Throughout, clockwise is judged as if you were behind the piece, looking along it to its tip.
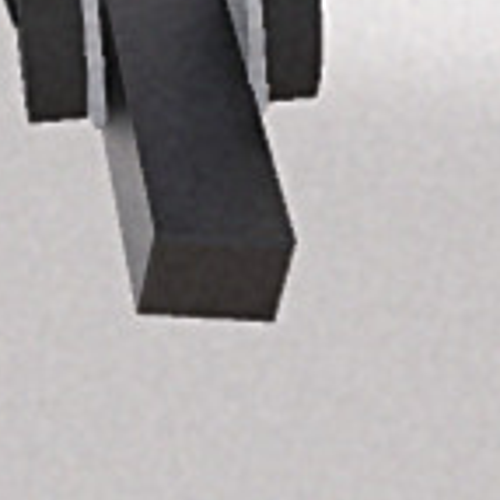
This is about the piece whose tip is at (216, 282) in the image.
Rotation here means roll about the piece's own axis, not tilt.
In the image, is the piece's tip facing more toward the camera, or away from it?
toward

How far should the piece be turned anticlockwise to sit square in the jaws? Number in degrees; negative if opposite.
-11.6
